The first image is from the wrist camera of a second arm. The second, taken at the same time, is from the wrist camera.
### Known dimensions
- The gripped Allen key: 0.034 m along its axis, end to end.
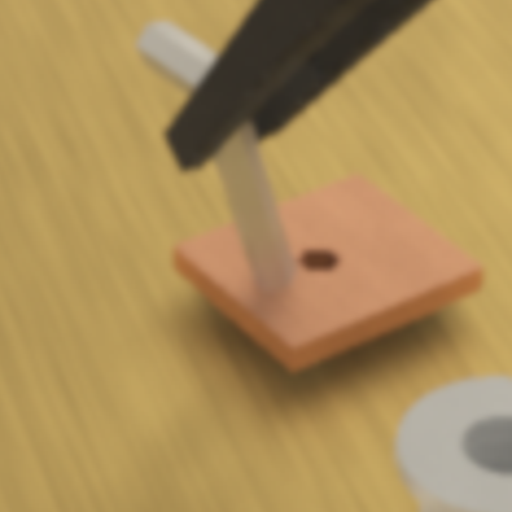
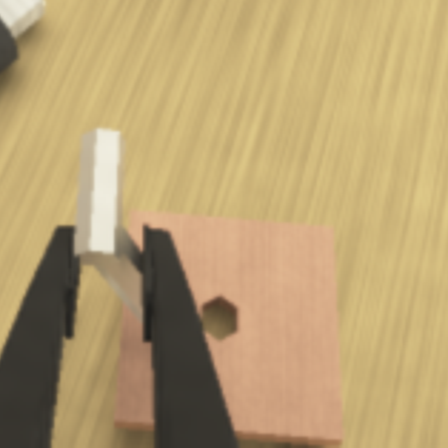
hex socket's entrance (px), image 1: [319, 260]
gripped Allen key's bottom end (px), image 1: [276, 278]
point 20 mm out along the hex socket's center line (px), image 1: [323, 116]
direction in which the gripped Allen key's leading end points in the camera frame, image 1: [0.24, 0.55, 0.80]
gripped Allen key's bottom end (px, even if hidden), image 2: [166, 319]
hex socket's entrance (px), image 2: [219, 318]
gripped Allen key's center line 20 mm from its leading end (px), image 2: [125, 267]
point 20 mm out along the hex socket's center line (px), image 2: [233, 265]
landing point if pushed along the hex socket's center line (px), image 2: [165, 321]
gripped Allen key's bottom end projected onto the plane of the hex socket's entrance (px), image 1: [276, 283]

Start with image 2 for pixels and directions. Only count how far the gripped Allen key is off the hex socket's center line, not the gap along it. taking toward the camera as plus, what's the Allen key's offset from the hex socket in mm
+2.4 mm

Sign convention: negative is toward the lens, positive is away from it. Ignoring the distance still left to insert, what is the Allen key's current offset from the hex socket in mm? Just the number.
-2.4

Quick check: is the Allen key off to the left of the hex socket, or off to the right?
It's off to the left.

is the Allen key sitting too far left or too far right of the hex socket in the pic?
too far left

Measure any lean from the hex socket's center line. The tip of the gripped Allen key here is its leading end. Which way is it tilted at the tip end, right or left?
right

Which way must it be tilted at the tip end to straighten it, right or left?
left

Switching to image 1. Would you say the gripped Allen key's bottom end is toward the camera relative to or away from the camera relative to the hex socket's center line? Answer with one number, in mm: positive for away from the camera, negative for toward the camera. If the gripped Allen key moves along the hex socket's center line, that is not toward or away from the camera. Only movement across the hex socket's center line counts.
-5.1

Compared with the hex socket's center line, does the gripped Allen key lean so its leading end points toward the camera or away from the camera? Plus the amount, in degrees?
11.1 deg away

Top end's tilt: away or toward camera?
toward
